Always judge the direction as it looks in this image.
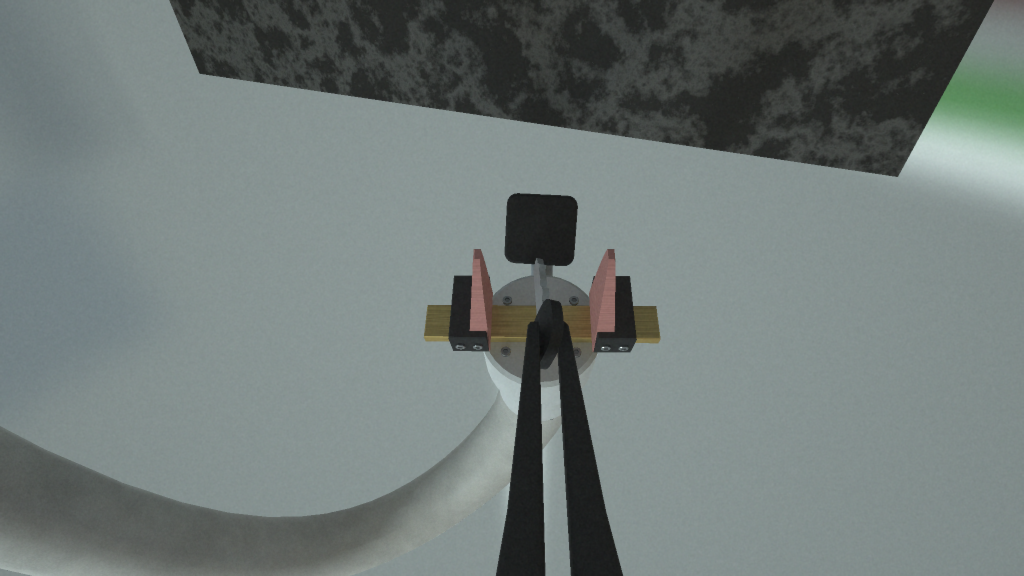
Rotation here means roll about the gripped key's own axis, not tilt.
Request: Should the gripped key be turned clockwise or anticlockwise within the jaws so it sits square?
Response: anticlockwise
